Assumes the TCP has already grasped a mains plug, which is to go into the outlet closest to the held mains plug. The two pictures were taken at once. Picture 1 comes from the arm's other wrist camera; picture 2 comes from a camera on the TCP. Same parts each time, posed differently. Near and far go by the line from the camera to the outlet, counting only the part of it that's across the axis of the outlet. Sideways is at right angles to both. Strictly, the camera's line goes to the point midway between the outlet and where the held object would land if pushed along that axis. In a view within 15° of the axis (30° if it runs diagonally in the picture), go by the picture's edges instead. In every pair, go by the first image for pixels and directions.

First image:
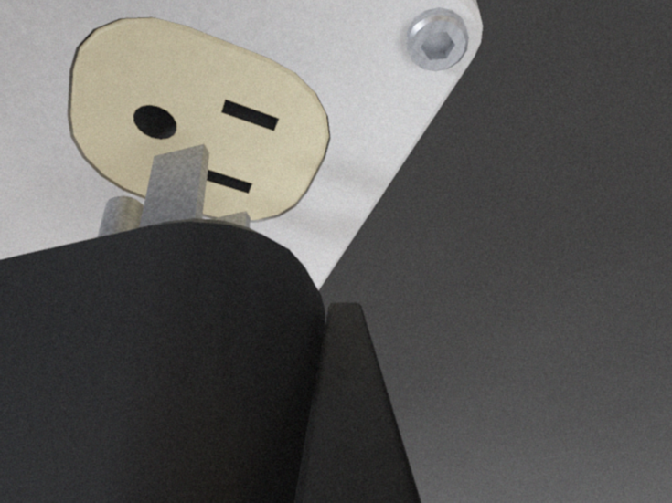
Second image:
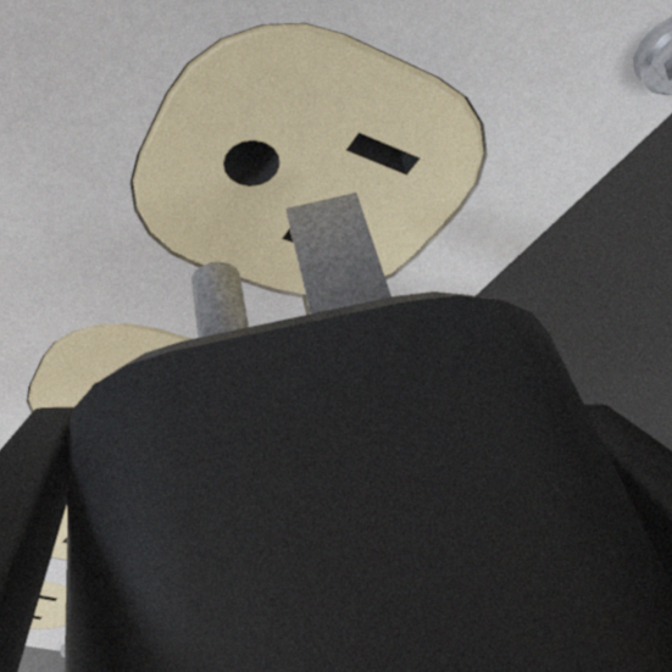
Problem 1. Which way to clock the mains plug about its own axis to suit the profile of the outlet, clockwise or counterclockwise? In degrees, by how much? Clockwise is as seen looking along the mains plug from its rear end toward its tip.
37° clockwise

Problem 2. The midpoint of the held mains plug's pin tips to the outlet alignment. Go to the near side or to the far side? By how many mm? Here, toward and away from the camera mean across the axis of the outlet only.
4 mm to the near side

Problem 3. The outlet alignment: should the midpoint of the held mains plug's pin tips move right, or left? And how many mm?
1 mm right

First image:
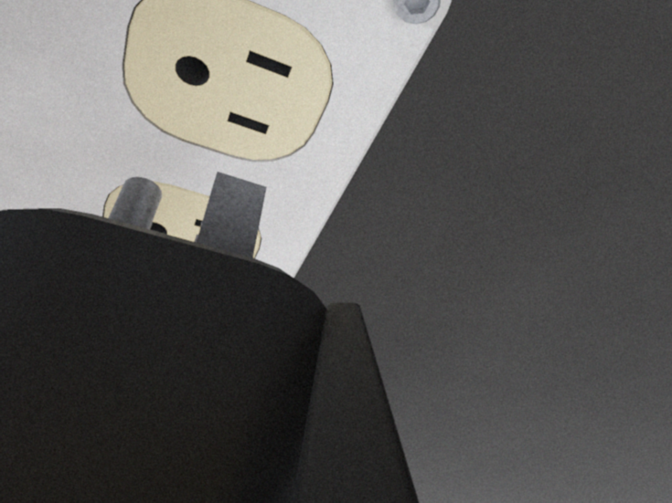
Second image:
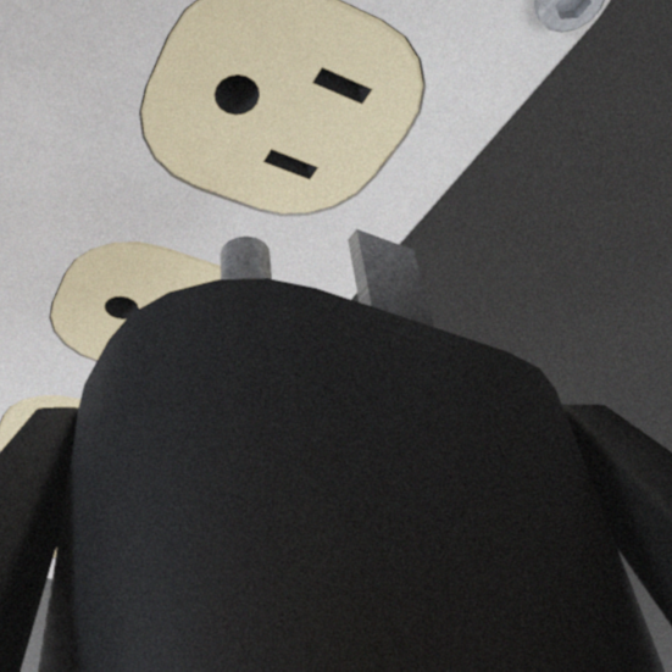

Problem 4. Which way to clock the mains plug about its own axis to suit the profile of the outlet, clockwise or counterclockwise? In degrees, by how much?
0°

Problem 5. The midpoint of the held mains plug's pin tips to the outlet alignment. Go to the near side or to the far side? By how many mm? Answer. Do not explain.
0 mm

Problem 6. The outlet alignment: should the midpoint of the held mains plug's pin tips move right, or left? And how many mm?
0 mm
